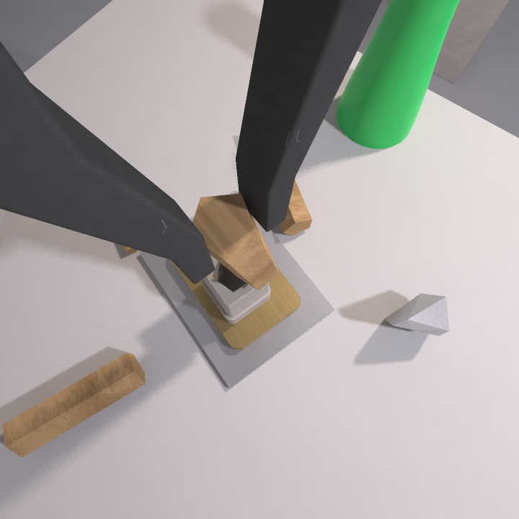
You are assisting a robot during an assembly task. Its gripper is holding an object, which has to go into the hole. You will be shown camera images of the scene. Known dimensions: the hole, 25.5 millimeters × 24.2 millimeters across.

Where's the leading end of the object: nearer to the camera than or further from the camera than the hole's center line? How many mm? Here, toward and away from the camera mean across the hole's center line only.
nearer, 3 mm
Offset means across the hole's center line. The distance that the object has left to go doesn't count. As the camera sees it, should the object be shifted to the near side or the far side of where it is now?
the far side
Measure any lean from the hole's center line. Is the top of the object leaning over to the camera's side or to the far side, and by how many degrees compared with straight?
To the camera's side, 6 degrees.
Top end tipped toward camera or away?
toward
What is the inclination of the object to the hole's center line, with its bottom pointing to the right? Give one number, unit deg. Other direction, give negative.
10
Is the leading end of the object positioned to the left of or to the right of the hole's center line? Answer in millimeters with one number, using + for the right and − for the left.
14
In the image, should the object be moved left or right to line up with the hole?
Left
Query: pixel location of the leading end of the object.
(257, 268)
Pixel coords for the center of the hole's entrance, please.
(233, 269)
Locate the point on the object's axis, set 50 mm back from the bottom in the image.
(240, 246)
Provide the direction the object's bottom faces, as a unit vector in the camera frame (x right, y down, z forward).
[0.14, 0.20, 0.97]
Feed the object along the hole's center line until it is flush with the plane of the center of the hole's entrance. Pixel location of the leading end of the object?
(257, 273)
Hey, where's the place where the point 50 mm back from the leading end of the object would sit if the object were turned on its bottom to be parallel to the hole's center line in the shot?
(258, 233)
